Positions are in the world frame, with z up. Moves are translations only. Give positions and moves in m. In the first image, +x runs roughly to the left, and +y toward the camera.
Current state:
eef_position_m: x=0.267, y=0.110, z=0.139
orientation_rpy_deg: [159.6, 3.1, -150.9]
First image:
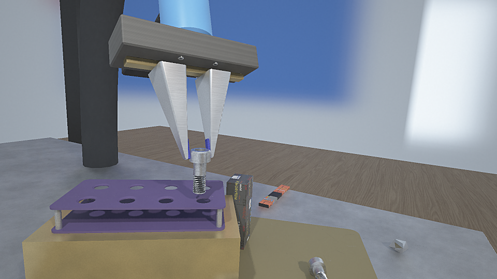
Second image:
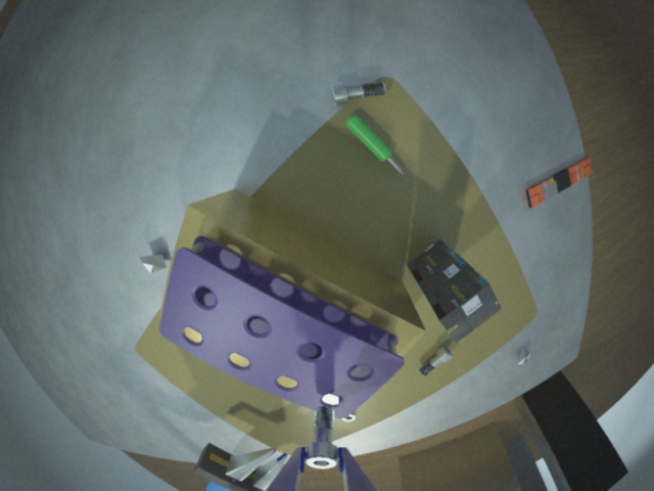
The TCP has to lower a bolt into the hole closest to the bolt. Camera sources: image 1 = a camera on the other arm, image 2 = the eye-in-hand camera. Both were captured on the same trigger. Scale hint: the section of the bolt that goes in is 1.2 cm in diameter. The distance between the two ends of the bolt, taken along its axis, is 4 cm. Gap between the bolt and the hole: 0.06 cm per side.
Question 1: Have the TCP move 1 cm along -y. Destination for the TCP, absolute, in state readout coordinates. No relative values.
x=0.267, y=0.100, z=0.139
